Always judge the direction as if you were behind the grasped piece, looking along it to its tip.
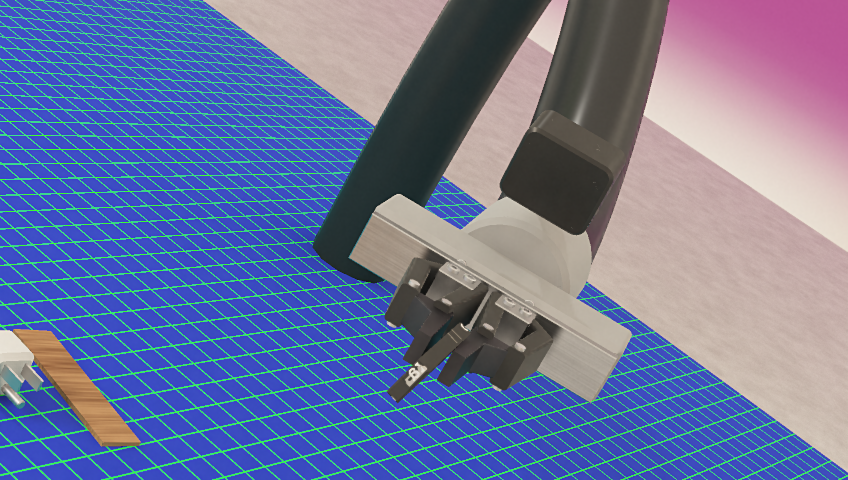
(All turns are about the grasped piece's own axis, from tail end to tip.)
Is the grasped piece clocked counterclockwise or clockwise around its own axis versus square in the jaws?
Counterclockwise
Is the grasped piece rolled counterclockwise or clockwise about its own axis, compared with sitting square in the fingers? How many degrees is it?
15° counterclockwise
